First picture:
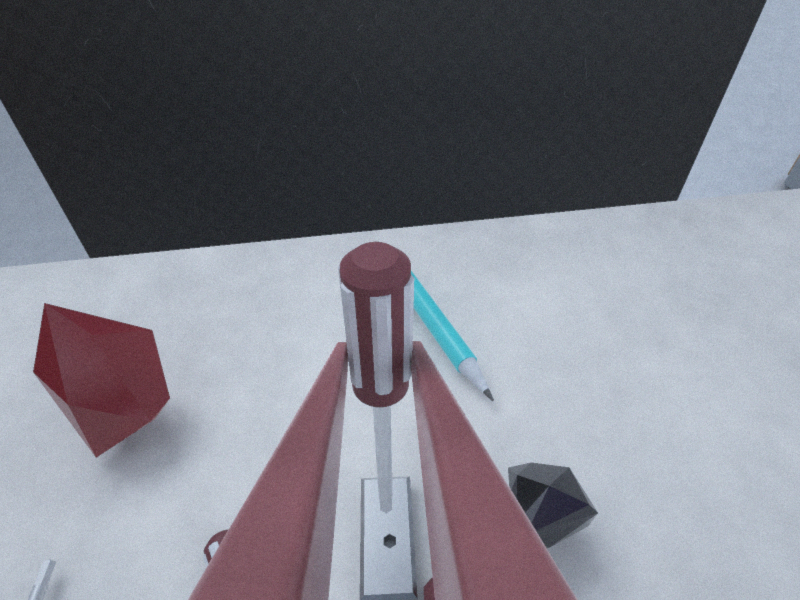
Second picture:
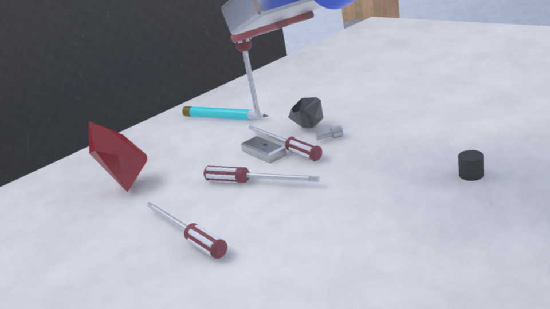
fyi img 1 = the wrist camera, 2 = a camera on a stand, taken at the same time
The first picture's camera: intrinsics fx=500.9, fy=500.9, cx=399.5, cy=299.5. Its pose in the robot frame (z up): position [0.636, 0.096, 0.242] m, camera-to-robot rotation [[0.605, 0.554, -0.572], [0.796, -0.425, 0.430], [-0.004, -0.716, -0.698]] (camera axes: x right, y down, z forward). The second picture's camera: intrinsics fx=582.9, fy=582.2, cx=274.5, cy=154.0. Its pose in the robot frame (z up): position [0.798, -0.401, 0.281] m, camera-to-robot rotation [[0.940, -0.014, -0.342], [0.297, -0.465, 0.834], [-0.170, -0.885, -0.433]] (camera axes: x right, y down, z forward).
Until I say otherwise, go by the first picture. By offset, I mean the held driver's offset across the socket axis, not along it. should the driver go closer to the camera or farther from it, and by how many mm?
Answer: closer to the camera, 1.6 mm
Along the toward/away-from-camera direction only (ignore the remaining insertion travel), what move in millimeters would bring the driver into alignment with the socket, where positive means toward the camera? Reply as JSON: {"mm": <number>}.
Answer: {"mm": 1.6}
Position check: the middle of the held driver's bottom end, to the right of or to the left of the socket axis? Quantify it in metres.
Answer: Left, 0.0007 m
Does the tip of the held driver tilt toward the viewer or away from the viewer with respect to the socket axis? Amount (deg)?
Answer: Toward, 1°
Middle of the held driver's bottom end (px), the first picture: (386, 507)
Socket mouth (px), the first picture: (389, 541)
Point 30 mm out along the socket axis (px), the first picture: (388, 512)
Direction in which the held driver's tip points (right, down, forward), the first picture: [0.00, 0.72, 0.69]
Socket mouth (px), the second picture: (265, 144)
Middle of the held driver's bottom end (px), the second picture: (258, 118)
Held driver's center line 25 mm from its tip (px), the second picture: (254, 97)
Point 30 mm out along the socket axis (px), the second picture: (260, 120)
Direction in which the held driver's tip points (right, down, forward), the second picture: [0.17, 0.89, 0.42]
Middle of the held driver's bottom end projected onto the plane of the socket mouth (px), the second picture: (263, 144)
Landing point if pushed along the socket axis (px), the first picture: (387, 537)
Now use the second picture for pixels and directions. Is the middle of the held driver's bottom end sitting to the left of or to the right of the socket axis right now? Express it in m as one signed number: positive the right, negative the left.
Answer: -0.0015
